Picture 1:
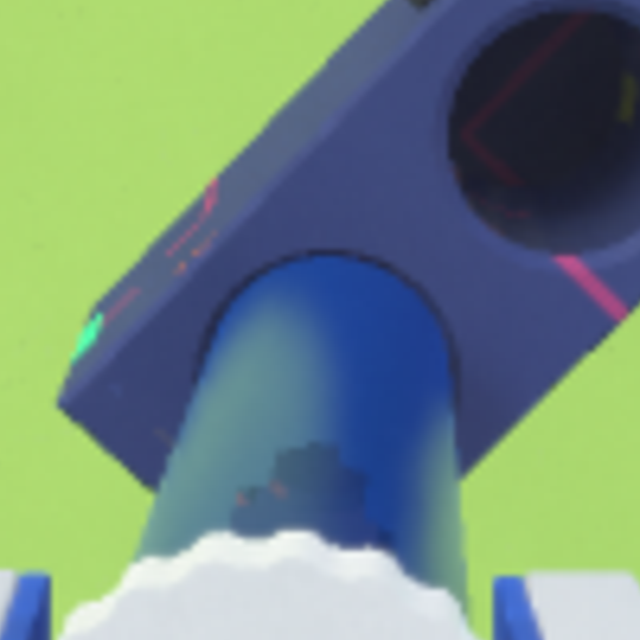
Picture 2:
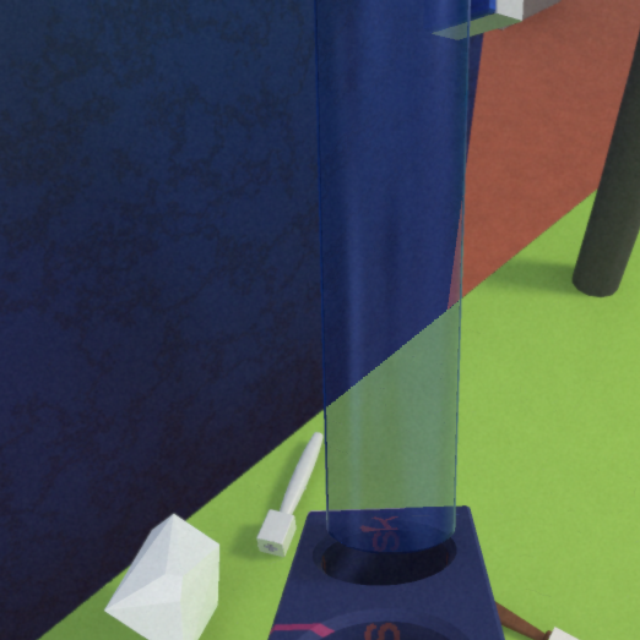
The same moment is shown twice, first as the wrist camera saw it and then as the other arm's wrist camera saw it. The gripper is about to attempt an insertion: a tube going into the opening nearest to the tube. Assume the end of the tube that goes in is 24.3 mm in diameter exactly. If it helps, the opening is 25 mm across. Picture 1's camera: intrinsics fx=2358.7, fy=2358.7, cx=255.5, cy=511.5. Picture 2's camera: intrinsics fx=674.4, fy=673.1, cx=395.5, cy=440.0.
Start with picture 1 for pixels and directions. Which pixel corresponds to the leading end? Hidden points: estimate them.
(329,373)
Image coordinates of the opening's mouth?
(327,382)
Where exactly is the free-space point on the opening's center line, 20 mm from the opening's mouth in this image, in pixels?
(331,429)
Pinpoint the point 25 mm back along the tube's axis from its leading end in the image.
(320,433)
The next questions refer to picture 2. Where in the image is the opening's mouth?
(384,549)
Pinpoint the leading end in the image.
(390,529)
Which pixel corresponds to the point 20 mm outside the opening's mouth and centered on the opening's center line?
(380,452)
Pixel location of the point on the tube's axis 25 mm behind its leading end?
(391,401)
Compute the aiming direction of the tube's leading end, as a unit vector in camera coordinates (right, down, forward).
[0.00, 0.97, 0.26]
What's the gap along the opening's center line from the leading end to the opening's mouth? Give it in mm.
4.9 mm
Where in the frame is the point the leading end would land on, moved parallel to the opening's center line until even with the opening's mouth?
(391,553)
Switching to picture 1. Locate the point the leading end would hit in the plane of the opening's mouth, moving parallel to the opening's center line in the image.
(328,362)
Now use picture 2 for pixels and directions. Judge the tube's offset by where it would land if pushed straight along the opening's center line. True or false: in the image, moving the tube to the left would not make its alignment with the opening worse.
True
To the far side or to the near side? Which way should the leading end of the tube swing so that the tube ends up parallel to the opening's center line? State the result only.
Far side
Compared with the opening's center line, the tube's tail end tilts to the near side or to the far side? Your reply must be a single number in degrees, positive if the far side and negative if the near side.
2
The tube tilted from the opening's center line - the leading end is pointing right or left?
Left
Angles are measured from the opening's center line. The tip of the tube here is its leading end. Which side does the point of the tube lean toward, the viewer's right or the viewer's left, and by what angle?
The viewer's left, 2°
